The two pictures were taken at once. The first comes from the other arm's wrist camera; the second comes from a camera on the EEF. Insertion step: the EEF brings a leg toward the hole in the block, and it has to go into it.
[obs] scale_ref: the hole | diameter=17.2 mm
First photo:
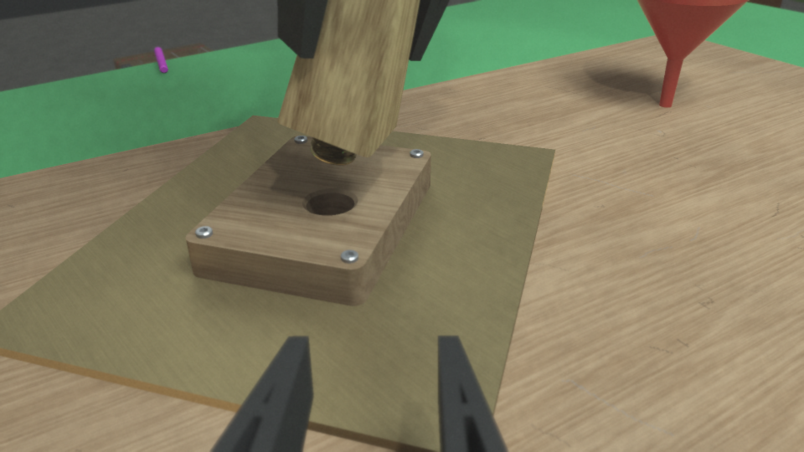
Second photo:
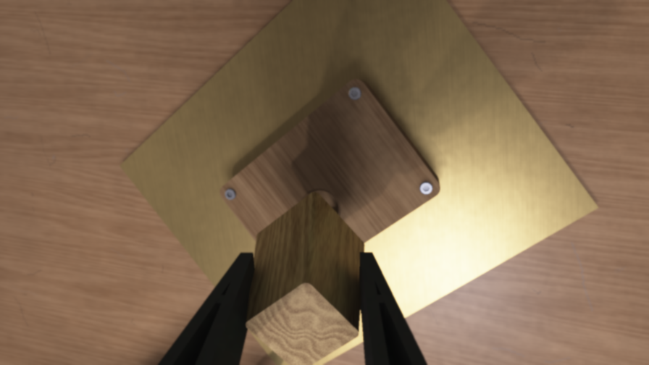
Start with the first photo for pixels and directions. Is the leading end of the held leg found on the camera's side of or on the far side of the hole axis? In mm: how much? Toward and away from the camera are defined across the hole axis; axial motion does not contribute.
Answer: Camera's side, 1.3 mm
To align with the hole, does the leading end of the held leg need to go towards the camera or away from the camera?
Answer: Away
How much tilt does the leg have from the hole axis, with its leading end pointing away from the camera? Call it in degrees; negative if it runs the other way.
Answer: 4
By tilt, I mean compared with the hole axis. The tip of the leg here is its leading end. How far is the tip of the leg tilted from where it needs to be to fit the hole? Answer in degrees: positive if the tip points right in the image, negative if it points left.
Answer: -15°
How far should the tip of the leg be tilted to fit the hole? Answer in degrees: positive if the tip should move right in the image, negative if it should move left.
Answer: +15°
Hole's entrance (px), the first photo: (330,201)
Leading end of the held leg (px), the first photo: (332,154)
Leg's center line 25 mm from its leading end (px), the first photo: (348,86)
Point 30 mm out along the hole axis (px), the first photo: (324,122)
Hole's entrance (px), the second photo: (320,209)
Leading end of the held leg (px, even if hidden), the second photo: (312,226)
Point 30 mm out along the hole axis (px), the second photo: (302,230)
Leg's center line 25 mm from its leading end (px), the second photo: (308,260)
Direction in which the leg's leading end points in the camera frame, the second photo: [0.02, -0.39, 0.92]
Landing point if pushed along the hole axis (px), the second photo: (322,213)
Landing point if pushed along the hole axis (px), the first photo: (335,202)
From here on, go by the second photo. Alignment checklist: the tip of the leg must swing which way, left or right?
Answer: right
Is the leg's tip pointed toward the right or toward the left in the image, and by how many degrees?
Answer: Toward the left, 12°
